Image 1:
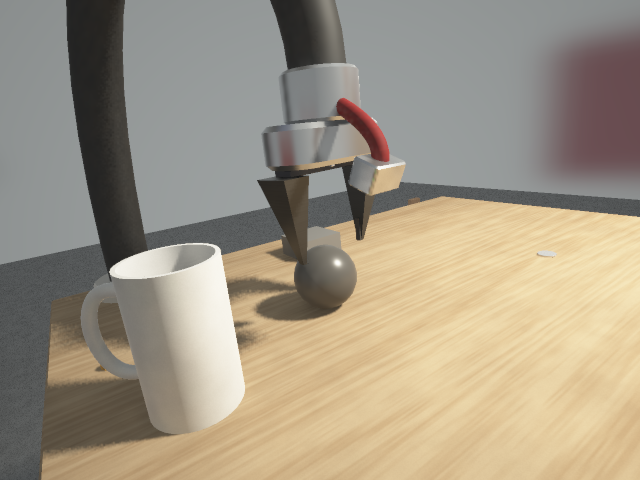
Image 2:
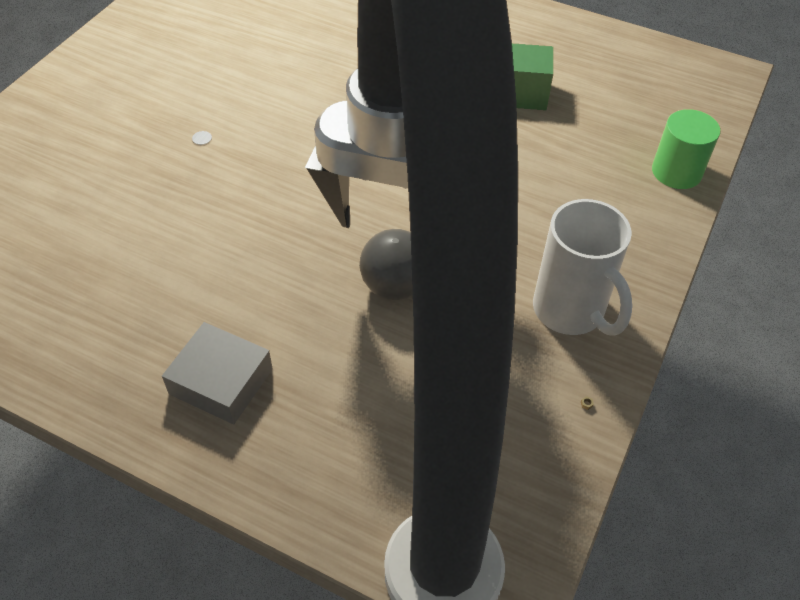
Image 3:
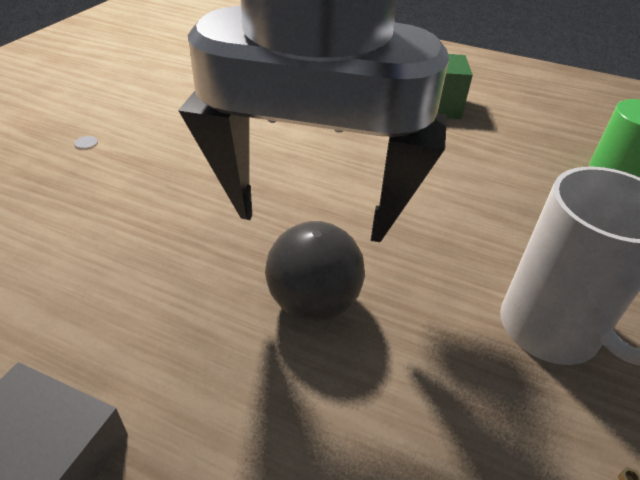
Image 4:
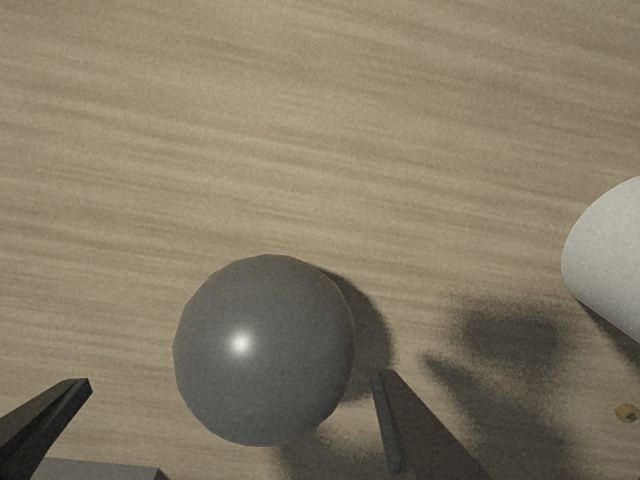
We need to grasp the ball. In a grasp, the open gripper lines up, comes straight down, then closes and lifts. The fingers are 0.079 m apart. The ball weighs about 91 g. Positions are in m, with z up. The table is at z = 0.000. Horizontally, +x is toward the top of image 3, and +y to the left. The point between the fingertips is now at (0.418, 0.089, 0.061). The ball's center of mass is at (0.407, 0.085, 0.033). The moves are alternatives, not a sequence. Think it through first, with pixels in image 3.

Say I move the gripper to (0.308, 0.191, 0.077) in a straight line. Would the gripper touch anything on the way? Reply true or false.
Path of the gripper's tip: (310, 228) to (89, 352)
Height above the table: 0.061 m to 0.077 m
Nothing is in the way.
Answer: false

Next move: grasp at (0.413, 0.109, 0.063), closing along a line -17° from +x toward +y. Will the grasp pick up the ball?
Open fingertips: (255, 272) and (299, 194)
Their height above the table: 0.063 m
Way in: clear.
Between the pads: nothing. They close 0.005 m short of it.
Answer: No.

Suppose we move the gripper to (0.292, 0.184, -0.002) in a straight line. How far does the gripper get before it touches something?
Path of the gripper's tip: (310, 228) to (129, 463)
Height above the table: 0.061 m to -0.002 m
After 0.021 m, a finger hits the ball at (354, 261).
Answer: About 0.021 m

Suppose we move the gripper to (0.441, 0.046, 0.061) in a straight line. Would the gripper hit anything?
Path of the gripper's tip: (310, 228) to (374, 207)
Height above the table: 0.061 m to 0.061 m
Nothing is in the way.
Answer: No
